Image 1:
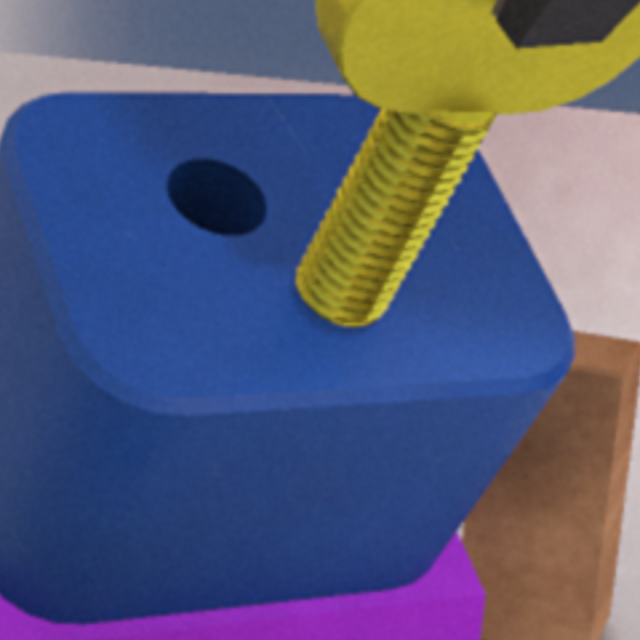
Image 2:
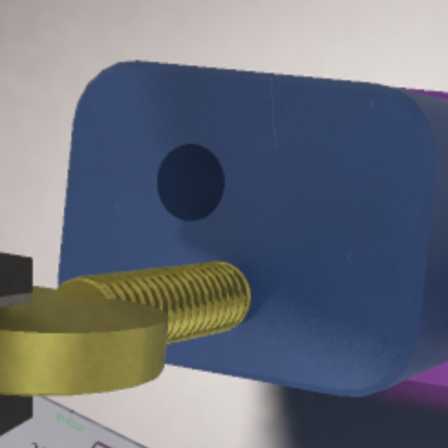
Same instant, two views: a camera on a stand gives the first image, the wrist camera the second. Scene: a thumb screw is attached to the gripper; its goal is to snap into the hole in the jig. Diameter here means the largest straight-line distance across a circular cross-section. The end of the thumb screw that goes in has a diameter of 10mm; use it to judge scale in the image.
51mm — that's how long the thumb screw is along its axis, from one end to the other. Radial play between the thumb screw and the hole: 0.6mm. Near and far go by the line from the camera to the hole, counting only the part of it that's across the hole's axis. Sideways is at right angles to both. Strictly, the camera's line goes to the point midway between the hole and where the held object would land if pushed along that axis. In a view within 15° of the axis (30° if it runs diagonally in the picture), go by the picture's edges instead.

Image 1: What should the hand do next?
Move the thumb screw 16 mm left and 7 mm to the far side. Then slide it straight in.
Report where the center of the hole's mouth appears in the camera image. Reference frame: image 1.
(217, 196)
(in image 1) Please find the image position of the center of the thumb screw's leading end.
(339, 292)
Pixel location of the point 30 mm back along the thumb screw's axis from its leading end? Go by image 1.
(455, 80)
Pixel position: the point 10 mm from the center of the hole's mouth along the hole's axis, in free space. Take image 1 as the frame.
(247, 130)
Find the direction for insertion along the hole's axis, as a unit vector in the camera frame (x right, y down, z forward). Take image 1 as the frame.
[-0.30, 0.67, 0.68]
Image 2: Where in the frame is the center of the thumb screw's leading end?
(221, 295)
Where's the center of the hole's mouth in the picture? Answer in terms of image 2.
(190, 182)
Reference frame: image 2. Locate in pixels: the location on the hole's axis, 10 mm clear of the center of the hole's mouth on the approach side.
(146, 181)
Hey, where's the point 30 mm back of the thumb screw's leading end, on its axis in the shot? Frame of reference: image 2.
(72, 321)
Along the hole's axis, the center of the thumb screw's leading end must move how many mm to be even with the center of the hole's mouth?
2 mm
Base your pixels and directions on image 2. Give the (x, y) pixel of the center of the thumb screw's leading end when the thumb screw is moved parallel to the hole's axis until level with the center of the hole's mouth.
(229, 294)
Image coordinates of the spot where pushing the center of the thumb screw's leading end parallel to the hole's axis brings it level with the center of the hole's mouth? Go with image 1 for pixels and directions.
(332, 304)
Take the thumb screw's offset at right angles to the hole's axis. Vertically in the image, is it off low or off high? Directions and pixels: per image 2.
Low
